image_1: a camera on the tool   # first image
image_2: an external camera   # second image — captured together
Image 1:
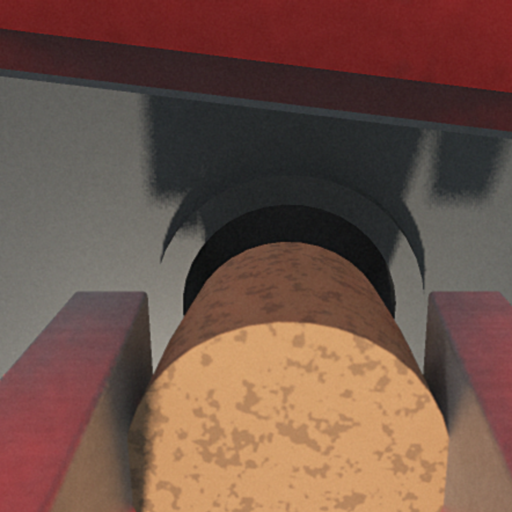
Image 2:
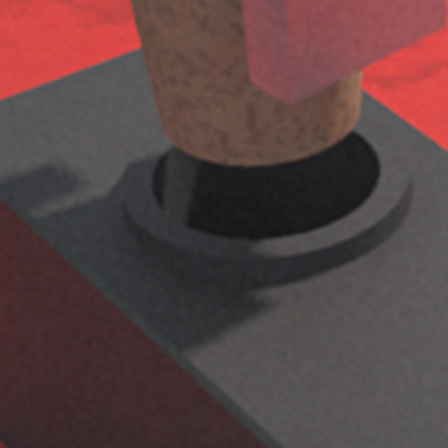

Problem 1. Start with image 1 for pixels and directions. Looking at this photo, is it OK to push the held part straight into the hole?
Yes. It's lined up and straight, so slide it straight in.
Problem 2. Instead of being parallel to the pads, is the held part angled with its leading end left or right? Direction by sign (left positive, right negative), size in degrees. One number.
0
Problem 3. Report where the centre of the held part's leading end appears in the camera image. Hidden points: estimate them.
(287, 336)
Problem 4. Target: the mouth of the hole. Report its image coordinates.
(289, 308)
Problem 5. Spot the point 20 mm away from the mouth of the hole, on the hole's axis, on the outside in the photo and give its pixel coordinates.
(289, 396)
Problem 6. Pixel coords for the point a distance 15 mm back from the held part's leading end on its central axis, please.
(287, 410)
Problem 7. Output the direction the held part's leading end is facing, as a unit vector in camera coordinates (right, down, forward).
[0.00, -0.38, 0.93]
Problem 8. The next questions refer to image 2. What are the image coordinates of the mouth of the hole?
(266, 174)
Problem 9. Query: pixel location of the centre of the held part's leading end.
(261, 110)
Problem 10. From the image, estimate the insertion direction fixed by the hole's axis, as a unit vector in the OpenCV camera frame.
[0.00, 0.81, 0.59]
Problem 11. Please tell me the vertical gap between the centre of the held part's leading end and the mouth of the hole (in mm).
8
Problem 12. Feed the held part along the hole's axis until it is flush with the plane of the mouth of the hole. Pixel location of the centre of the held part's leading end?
(267, 174)
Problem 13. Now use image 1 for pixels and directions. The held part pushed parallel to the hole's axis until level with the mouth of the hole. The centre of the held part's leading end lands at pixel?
(288, 308)
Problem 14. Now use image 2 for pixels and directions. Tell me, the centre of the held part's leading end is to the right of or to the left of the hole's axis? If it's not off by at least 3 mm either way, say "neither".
neither
